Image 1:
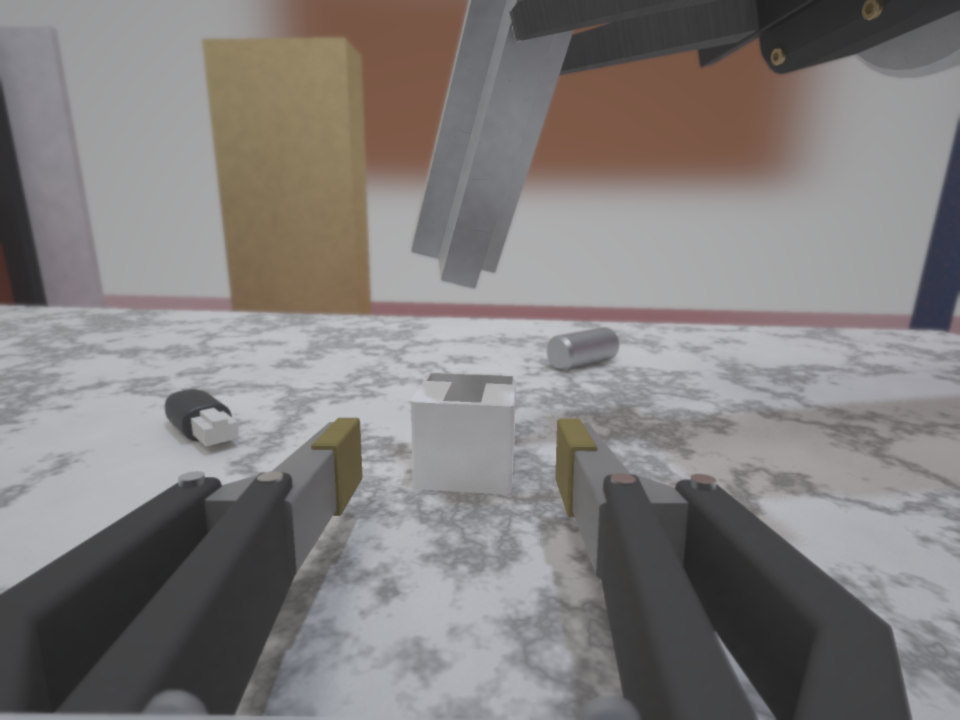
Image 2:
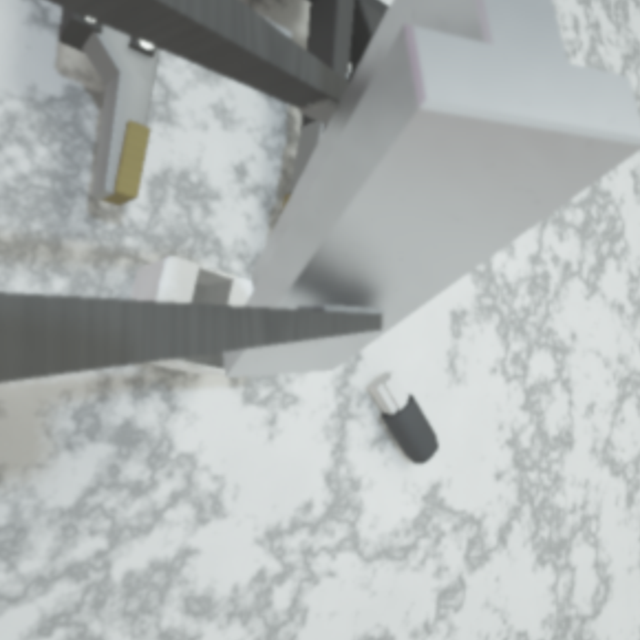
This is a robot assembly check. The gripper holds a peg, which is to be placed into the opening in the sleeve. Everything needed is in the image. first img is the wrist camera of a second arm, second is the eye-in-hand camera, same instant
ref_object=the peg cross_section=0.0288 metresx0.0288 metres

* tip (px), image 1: (454, 269)
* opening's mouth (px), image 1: (467, 387)
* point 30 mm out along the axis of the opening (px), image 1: (468, 297)
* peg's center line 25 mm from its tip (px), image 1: (476, 192)
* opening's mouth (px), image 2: (206, 317)
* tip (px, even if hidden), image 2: (275, 323)
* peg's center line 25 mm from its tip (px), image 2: (299, 292)
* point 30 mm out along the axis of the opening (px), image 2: (247, 312)
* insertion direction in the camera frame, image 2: [-0.65, 0.03, 0.76]
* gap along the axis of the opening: 38.6 mm
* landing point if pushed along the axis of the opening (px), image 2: (218, 328)
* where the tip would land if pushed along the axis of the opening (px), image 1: (454, 384)
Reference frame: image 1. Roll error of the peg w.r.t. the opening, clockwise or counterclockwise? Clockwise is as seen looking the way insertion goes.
counterclockwise
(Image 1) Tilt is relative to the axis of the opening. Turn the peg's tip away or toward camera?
toward
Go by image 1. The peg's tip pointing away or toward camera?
away
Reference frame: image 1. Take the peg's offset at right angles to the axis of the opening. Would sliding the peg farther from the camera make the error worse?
Yes
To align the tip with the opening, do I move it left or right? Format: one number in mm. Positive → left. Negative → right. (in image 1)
-4.4
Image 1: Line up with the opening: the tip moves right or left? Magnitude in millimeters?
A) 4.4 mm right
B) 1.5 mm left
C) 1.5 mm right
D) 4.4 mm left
A
